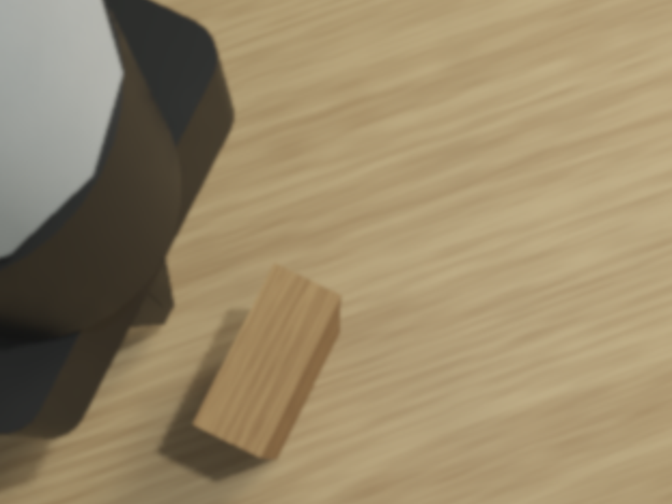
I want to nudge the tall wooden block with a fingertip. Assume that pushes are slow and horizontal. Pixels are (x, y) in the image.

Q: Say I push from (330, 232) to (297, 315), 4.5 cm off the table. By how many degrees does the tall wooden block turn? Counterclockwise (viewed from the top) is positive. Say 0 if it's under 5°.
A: 0
